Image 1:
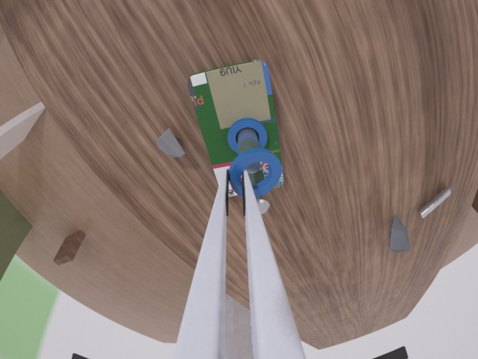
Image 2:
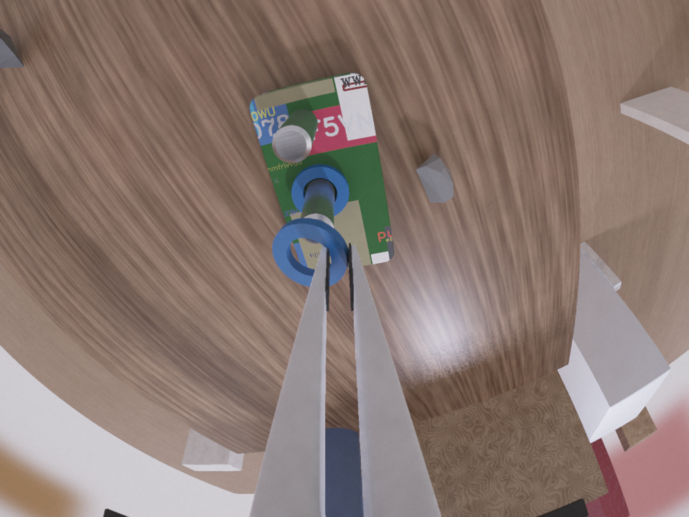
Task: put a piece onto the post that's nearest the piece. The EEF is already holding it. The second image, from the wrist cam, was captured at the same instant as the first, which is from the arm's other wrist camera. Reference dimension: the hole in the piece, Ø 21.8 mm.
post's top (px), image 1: [250, 164]
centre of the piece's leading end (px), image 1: [254, 171]
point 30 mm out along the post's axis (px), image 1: [253, 190]
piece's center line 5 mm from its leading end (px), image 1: [256, 175]
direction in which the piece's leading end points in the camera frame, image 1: [-0.27, -0.55, 0.79]
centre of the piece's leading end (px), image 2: [312, 251]
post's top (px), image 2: [315, 231]
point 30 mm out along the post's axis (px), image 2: [312, 267]
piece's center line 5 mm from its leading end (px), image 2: [308, 257]
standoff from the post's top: 13.5 mm
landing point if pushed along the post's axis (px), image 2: [313, 236]
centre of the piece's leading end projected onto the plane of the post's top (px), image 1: [252, 161]
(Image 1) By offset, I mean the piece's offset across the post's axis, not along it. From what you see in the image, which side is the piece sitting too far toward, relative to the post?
The right
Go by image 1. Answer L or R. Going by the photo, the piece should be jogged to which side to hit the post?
L
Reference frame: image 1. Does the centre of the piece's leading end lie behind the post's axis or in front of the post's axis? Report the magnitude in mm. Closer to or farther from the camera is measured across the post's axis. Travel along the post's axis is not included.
2.6 mm in front
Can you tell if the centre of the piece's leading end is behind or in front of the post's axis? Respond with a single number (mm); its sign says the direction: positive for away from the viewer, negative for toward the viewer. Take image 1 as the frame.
-2.6
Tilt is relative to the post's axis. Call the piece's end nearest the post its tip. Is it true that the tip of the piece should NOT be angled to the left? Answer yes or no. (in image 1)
yes
